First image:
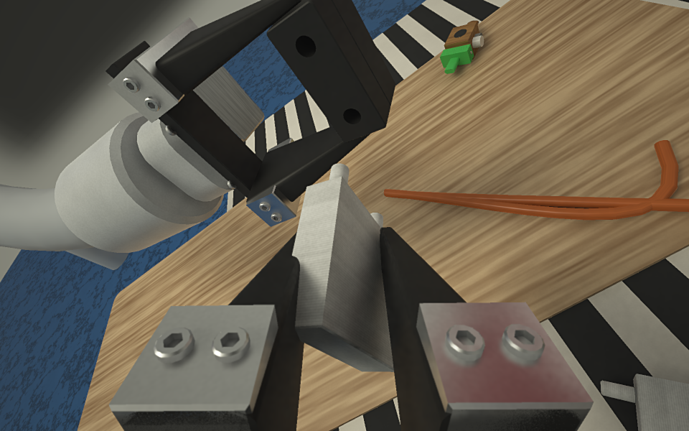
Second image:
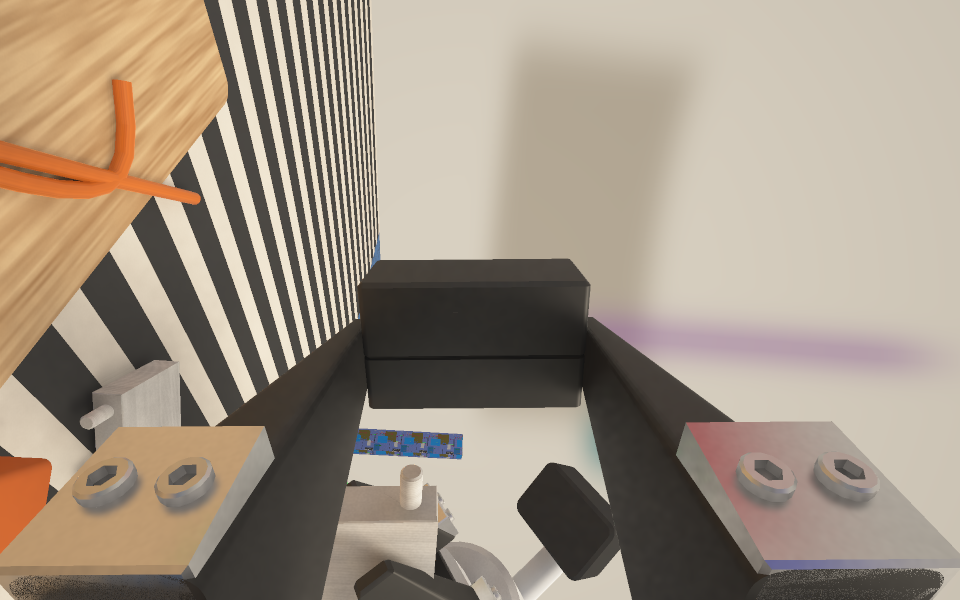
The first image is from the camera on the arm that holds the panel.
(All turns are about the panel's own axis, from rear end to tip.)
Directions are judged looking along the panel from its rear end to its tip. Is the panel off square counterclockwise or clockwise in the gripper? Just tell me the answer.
Counterclockwise
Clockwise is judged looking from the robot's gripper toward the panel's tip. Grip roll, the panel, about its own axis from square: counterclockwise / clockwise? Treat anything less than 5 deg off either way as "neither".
Counterclockwise
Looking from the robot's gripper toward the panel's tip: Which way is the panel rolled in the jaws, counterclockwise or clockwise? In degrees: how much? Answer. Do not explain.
Counterclockwise, 28 deg
